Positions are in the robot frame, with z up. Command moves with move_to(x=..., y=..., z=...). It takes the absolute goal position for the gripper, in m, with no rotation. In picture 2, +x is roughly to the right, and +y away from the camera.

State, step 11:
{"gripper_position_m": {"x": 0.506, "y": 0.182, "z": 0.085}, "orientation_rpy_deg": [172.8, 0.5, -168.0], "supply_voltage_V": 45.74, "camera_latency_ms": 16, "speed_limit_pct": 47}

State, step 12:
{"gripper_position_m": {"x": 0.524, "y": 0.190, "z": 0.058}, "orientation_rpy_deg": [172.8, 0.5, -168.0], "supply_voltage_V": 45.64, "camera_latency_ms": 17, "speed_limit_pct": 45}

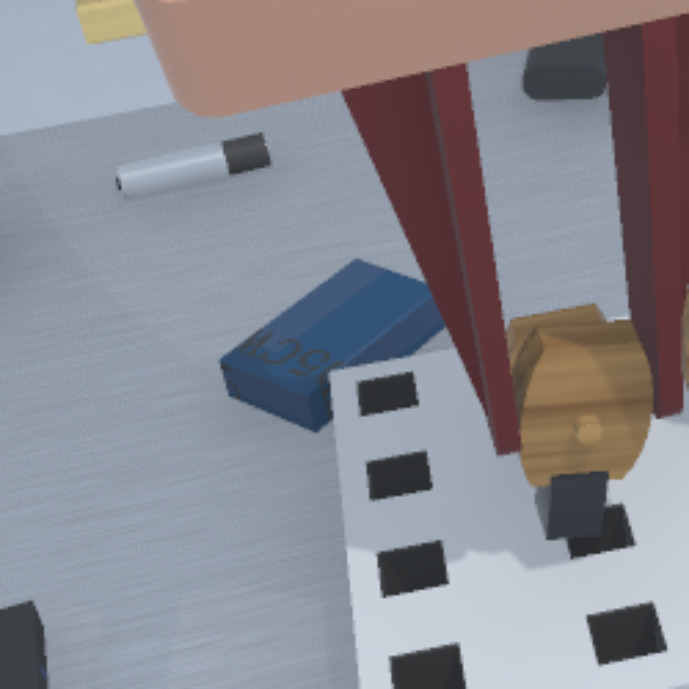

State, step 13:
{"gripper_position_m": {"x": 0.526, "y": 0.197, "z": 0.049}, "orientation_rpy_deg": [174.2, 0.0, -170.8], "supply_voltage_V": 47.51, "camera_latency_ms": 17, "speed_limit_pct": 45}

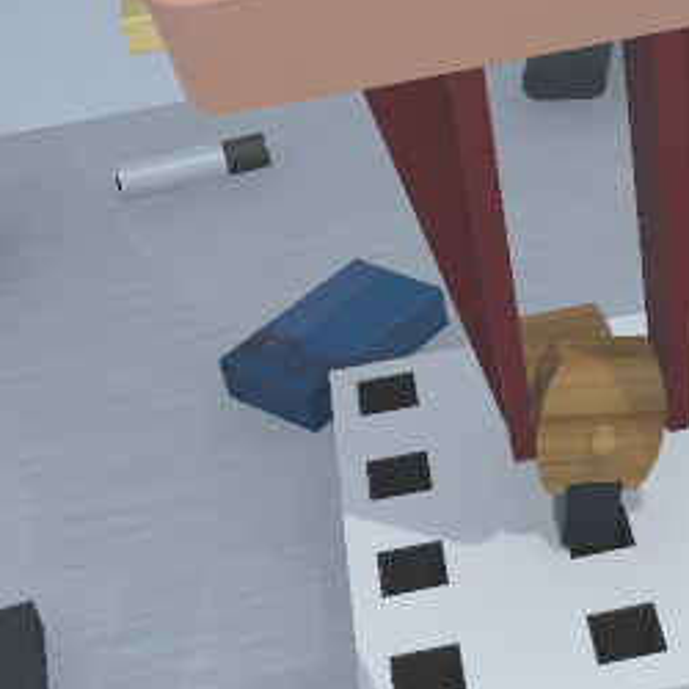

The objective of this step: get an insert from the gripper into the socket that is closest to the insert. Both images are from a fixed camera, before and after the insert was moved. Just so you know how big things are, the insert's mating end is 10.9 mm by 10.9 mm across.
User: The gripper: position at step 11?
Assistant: {"x": 0.506, "y": 0.182, "z": 0.085}
